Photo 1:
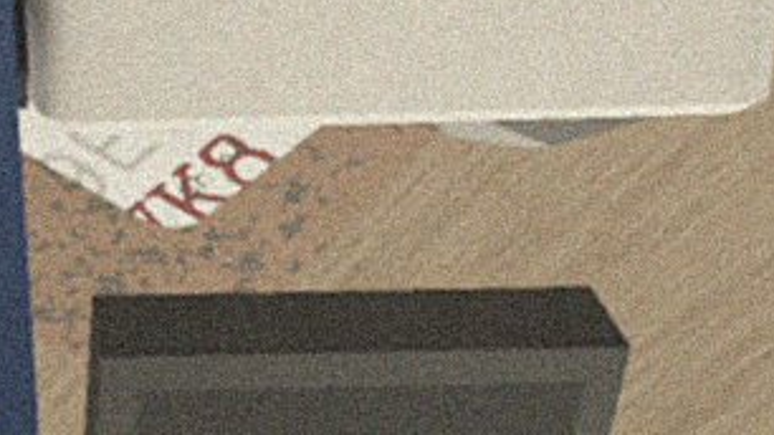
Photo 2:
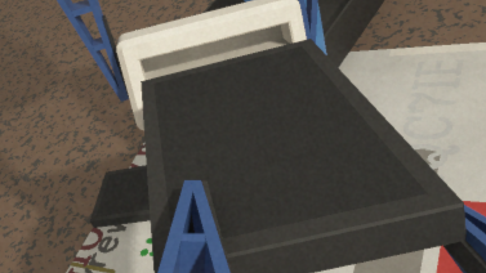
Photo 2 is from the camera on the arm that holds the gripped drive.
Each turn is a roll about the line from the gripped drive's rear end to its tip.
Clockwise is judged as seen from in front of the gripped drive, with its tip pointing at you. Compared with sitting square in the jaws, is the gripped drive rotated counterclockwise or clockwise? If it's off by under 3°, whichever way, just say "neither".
clockwise
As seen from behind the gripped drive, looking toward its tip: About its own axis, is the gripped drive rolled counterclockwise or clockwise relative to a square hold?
counterclockwise
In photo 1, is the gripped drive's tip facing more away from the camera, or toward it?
toward
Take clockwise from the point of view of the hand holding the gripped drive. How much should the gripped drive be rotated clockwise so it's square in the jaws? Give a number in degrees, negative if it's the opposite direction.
16
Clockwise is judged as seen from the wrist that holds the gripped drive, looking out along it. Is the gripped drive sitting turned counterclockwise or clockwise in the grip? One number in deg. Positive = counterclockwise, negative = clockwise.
16
